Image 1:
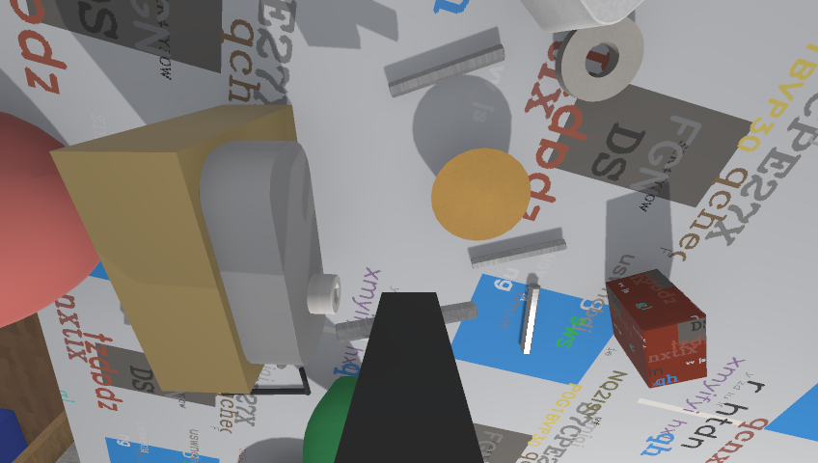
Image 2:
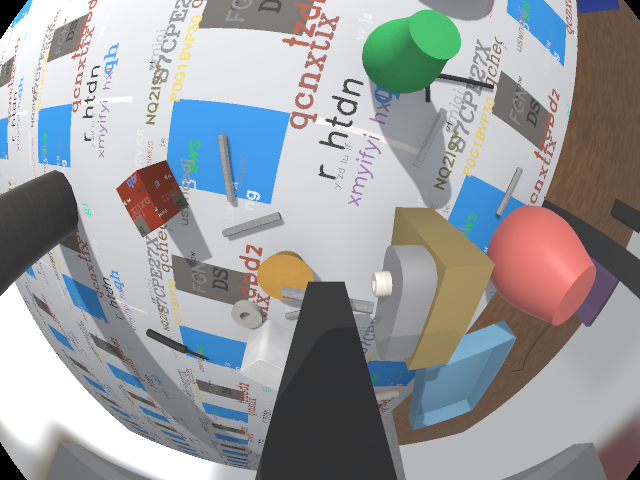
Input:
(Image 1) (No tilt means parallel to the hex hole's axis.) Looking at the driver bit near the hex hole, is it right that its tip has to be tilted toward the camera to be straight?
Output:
No
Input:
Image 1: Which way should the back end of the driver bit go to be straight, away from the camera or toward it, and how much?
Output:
Toward the camera, 14 degrees.
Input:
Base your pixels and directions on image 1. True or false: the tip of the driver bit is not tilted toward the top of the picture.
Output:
True
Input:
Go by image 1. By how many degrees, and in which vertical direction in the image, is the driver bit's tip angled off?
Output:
11° down
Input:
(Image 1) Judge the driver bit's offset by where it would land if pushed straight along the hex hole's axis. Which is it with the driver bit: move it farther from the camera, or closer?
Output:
Move it farther from the camera, 13.0 mm.
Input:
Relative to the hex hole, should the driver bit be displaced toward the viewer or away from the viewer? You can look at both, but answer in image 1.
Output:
Away from the viewer
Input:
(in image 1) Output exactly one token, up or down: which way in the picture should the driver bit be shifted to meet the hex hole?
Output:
up
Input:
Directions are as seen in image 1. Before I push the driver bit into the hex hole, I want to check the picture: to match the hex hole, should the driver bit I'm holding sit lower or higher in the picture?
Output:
higher
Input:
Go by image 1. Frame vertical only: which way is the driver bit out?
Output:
Toward the bottom
